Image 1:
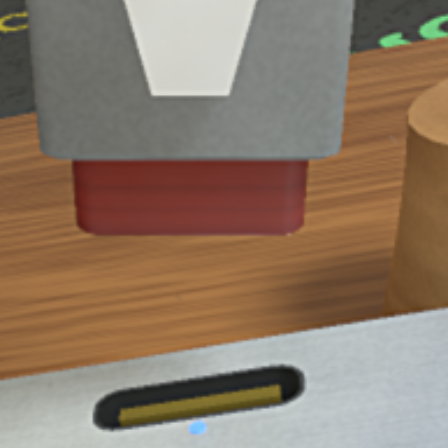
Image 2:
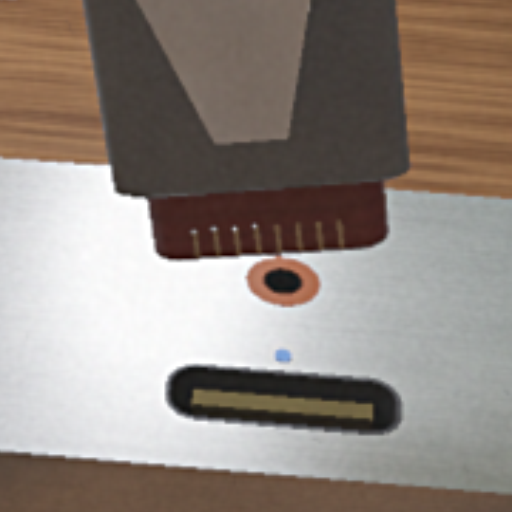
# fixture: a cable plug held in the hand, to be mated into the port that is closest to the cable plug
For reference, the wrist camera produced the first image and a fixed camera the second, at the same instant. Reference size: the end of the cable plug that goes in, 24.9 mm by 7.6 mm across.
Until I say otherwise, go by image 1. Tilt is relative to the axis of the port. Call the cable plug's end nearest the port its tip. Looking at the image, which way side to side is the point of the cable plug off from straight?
Left
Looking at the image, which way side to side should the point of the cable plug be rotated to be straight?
Right
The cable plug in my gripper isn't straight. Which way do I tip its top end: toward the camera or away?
Away from the camera.
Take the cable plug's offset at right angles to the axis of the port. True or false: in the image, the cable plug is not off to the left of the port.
True
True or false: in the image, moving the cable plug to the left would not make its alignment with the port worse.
True
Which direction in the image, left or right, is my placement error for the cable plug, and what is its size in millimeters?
Right, 3.4 mm
